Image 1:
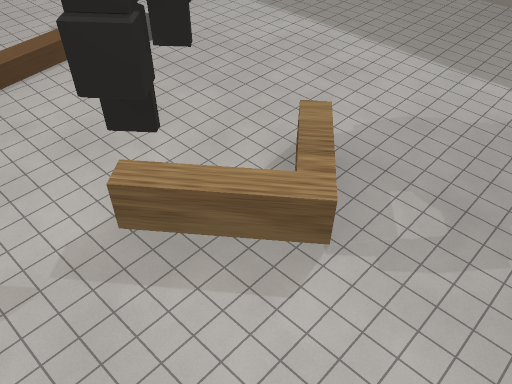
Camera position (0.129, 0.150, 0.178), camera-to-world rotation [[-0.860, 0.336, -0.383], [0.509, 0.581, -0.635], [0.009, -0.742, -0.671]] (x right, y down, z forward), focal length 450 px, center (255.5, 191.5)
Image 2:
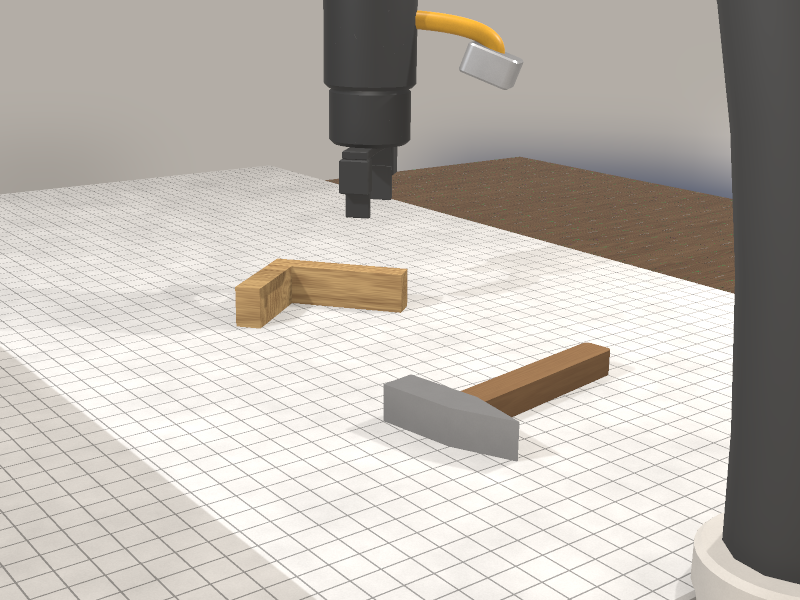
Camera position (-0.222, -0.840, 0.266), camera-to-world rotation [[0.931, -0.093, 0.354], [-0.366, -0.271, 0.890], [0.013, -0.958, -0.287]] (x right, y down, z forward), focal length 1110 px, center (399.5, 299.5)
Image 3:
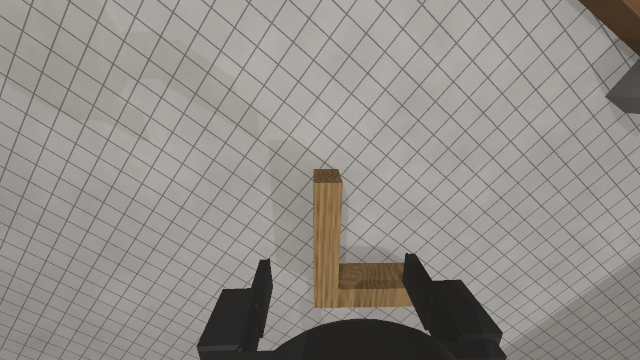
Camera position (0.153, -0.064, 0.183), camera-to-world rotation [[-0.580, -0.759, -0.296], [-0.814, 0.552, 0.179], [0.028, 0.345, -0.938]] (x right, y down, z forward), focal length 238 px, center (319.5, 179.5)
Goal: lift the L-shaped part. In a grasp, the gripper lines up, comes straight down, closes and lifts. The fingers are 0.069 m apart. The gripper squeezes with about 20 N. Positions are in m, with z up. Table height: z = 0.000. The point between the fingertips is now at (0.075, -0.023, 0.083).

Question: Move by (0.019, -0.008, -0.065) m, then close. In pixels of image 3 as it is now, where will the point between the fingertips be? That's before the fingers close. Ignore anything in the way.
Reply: (323, 187)

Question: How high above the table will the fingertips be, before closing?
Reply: 0.018 m

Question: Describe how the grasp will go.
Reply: It's held firmly, and lifts cleanly.
